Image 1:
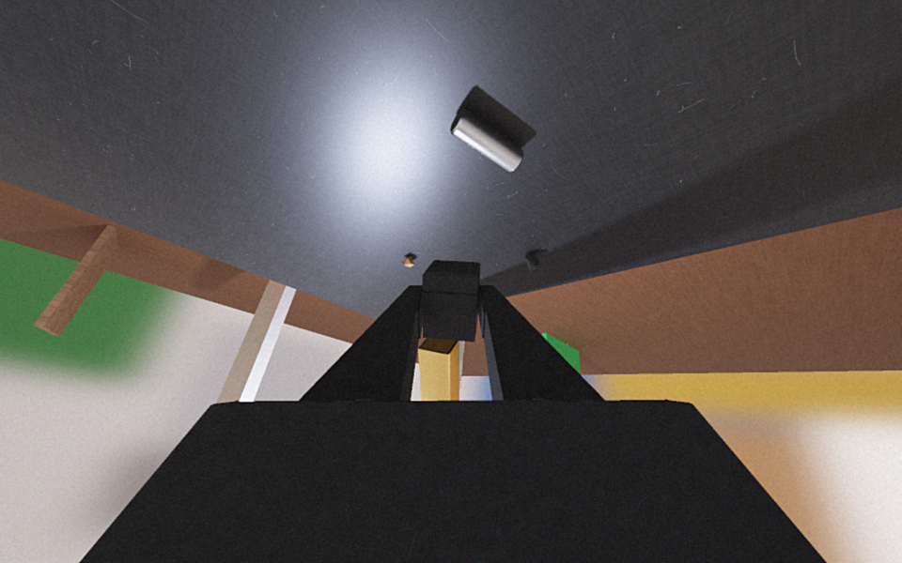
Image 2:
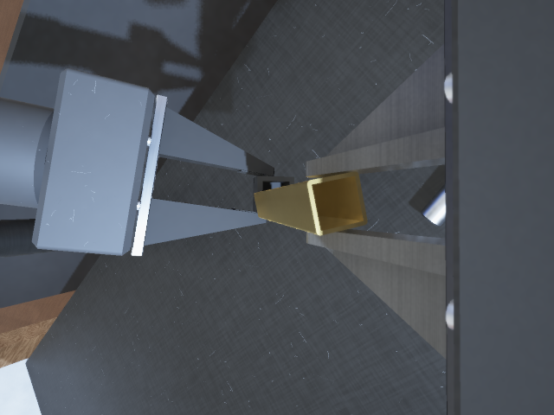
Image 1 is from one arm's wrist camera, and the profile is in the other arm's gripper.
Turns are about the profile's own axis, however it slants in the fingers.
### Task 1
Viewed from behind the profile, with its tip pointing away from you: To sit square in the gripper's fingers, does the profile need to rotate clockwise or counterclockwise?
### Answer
Clockwise
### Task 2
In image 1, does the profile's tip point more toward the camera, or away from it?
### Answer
Toward
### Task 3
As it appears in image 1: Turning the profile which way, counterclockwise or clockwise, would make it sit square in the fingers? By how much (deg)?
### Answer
Counterclockwise, 11°
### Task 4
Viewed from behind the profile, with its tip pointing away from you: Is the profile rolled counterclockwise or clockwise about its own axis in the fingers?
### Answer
Counterclockwise
